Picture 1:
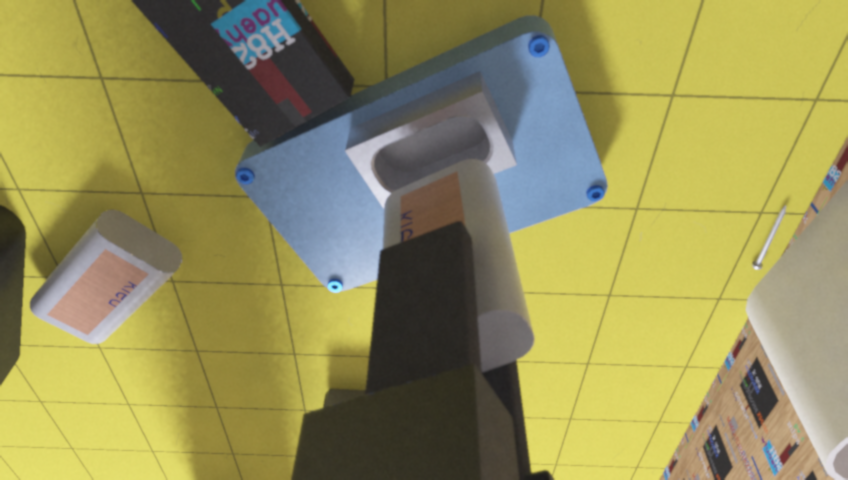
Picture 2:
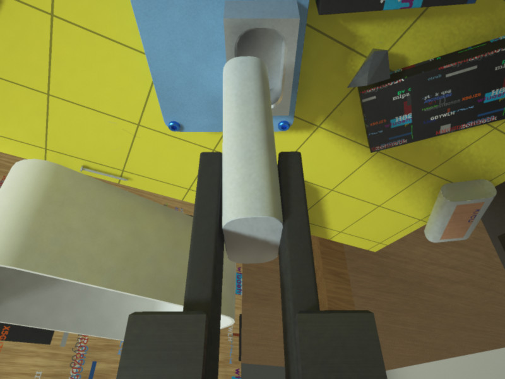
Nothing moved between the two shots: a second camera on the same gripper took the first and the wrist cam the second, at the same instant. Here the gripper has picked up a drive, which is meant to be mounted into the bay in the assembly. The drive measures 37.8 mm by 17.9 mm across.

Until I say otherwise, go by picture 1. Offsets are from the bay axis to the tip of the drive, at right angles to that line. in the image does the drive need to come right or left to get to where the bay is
left

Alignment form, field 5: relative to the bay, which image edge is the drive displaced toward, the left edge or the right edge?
Right edge

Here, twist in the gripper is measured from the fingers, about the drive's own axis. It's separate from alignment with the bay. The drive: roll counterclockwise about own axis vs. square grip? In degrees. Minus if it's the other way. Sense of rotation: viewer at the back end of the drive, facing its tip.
-0.1

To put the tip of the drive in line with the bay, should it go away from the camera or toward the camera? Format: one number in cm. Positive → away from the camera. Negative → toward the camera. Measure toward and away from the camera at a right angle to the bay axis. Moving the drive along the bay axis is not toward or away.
-0.57

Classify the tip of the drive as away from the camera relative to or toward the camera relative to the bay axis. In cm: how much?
Away, 0.57 cm

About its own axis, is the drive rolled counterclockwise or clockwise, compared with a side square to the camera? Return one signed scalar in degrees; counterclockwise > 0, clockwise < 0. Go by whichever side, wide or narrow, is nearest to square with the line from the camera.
20.9

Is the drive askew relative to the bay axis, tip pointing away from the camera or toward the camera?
Away
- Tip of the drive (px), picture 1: (440, 196)
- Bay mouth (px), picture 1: (431, 157)
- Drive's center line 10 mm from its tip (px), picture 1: (441, 214)
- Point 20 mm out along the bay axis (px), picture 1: (430, 193)
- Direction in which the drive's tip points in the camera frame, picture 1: [-0.03, -0.60, 0.80]
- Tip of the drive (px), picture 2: (245, 94)
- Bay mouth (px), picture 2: (260, 73)
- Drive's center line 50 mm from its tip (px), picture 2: (250, 194)
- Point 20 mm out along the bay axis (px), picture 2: (261, 102)
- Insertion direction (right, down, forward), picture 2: [-0.01, -0.81, 0.59]
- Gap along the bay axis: 1.41 cm
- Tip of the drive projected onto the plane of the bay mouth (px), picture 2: (246, 74)
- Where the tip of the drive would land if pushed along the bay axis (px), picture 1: (440, 172)

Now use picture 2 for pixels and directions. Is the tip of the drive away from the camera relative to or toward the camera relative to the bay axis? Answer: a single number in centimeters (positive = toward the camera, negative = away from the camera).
-0.02
